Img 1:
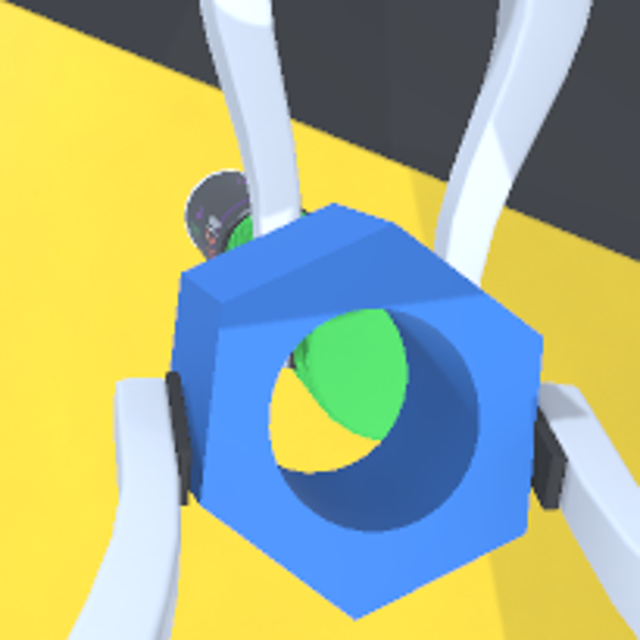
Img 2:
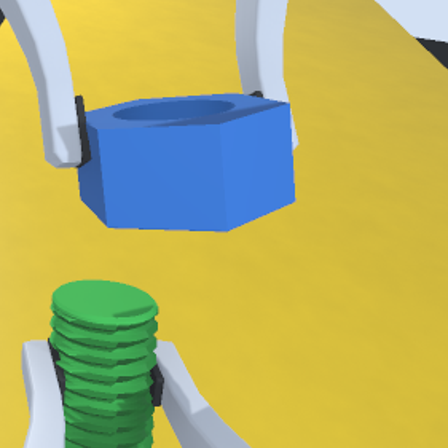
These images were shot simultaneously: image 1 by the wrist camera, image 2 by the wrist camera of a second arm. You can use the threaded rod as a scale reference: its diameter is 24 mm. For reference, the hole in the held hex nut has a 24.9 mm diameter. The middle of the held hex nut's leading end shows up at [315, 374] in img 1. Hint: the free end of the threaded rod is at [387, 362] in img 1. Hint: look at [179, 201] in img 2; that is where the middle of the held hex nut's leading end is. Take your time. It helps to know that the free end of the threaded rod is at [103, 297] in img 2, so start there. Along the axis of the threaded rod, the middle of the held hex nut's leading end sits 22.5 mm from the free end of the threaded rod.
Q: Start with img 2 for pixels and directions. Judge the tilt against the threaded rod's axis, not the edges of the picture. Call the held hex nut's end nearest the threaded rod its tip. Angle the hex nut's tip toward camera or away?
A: toward
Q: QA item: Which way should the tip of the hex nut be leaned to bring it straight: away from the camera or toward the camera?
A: The tip should be leaned 3° toward the camera.
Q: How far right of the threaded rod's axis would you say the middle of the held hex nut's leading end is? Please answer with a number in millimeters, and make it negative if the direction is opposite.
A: 15.3
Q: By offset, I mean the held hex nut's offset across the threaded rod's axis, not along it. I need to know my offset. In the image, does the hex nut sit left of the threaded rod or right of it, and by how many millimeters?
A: Right of it, 15.3 mm
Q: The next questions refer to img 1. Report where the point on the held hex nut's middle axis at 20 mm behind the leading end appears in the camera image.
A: [374, 418]
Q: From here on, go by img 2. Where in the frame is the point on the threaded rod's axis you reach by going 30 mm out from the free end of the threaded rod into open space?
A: [108, 166]
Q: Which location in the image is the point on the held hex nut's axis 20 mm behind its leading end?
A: [172, 111]
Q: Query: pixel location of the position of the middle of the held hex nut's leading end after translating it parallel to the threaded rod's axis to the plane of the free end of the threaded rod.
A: [175, 300]
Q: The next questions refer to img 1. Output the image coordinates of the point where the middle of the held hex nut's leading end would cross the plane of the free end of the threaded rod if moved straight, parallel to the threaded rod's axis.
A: [284, 335]
